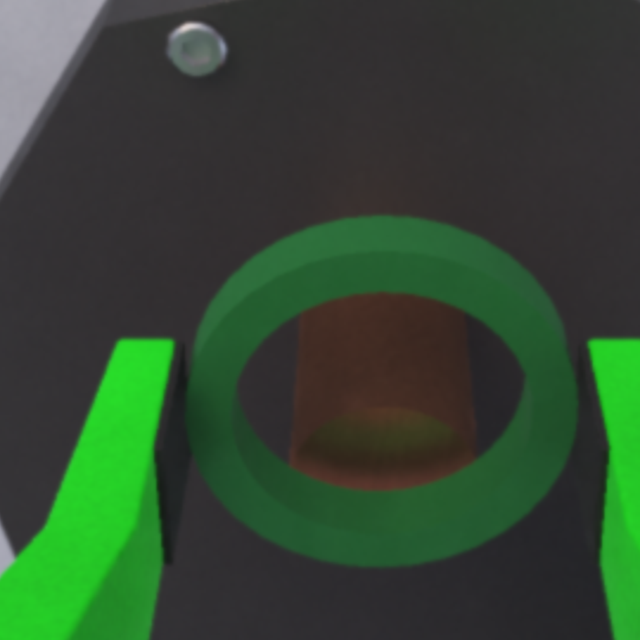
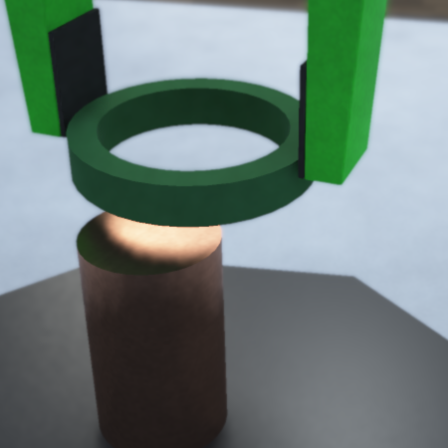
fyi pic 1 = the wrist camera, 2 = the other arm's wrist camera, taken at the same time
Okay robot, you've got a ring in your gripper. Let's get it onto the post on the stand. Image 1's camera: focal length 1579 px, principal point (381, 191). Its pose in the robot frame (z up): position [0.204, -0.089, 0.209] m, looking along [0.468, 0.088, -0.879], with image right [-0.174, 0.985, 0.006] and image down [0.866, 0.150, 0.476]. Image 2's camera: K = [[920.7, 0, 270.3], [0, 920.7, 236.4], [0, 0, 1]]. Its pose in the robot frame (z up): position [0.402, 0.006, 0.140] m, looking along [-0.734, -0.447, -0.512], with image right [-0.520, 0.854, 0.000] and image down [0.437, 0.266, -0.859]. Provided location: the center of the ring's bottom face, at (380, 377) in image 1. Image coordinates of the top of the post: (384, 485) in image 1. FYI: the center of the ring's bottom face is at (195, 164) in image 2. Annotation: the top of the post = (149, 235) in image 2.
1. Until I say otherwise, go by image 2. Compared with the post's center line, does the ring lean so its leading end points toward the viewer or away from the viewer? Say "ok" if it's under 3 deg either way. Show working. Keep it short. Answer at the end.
Leading end at (195, 164)
10 mm back along its center line: (193, 106)
If it were straight, that would be at (192, 106)
The difference has a component of 0.5 px toward the viewer
At about 2.55 px/mm, that's 0.5 / 2.55 = 0.2 mm
Its back end leans asin(0.2 / 10) = 1° that way, so its leading end points away from the viewer
Answer: ok
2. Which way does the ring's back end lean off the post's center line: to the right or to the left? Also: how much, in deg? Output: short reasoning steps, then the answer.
Leading end at (195, 164)
10 mm back along its center line: (193, 106)
If it were straight, that would be at (192, 106)
The difference has a component of 0.5 px to the right
At about 6.57 px/mm, that's 0.5 / 6.57 = 0.1 mm
Its back end leans asin(0.1 / 10) = 1° that way, so its leading end points to the left
Answer: 1 deg right
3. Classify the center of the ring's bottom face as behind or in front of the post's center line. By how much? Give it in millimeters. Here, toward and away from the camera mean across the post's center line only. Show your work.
Image 2: leading end at (195, 164), post at (149, 235)
Image 1: leading end at (380, 377), post at (384, 485)
Let g be the gap along the axis, d the offset away from image 2's camera, and s the offset to the right in image 2
s ≈ 7.6 mm
In image 2 it looks 10.6 mm out along the axis: 0.86 g + 0.51 d - 0.02 s = 10.6
In image 1 it looks -10.8 mm out along the axis: 0.63 g - 0.69 d - 0.36 s = -10.8
Solving: g = 3.6 mm, d = 15.0 mm
Answer: 15.0 mm behind
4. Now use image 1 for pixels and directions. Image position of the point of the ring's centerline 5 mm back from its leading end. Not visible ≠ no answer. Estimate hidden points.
(381, 407)
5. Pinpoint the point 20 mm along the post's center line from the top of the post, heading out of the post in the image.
(385, 615)
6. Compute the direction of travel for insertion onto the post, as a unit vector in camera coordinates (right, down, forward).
[-0.01, -0.48, 0.88]
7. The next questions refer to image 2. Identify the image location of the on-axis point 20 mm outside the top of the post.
(139, 107)
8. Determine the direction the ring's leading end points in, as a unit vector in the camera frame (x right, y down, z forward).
[-0.01, 0.85, 0.53]
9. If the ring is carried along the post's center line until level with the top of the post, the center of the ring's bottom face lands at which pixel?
(196, 185)
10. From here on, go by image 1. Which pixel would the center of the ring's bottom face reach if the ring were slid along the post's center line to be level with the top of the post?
(380, 357)
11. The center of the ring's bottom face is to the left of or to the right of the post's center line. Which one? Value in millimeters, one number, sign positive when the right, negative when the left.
-0.3
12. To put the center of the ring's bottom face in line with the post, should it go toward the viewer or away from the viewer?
Away
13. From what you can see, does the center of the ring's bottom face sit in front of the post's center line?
Yes
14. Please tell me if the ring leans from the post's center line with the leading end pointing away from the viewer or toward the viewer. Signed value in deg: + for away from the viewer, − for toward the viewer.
-1
